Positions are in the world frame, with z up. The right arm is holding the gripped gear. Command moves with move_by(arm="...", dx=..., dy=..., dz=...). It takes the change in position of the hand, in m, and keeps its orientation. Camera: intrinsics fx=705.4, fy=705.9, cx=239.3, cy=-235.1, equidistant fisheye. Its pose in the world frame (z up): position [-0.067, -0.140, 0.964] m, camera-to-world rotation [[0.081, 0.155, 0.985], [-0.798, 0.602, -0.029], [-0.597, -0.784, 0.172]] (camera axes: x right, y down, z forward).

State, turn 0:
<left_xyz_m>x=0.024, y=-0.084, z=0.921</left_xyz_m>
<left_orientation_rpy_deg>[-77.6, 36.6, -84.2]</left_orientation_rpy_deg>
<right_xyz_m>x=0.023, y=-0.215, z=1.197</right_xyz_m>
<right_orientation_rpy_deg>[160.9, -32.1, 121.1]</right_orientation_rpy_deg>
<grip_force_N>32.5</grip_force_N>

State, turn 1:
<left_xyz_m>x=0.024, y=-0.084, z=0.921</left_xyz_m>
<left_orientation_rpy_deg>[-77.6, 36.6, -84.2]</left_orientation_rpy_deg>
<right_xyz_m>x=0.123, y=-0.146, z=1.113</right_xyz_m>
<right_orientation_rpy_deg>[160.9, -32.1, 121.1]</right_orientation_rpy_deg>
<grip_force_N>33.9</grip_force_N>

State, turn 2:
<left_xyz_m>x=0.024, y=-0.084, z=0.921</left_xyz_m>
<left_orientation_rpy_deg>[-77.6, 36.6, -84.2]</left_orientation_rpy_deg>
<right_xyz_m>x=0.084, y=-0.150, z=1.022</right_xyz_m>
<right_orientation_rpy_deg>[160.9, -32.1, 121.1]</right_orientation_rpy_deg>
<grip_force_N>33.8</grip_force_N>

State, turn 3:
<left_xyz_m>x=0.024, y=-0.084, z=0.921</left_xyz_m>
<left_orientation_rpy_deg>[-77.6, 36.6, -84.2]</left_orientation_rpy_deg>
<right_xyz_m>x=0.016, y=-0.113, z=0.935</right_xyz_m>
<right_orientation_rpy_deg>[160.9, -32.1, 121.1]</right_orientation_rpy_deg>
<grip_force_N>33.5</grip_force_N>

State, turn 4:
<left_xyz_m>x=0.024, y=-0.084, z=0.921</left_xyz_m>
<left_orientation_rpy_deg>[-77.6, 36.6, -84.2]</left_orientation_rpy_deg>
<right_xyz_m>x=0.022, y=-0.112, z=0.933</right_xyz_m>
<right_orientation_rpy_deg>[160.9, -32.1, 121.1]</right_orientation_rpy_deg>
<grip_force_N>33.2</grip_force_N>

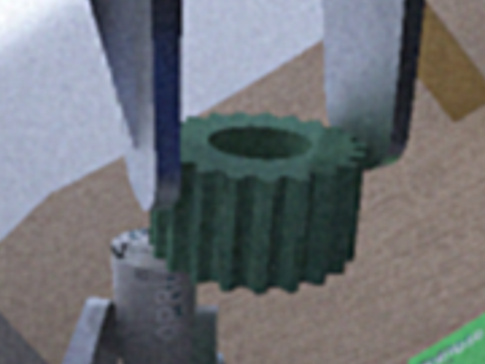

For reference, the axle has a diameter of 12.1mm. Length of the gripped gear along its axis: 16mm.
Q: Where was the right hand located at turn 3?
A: x=0.016, y=-0.113, z=0.935

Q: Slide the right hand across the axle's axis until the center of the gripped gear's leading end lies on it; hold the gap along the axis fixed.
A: move_by(arm="right", dx=0.000, dy=0.011, dz=0.008)
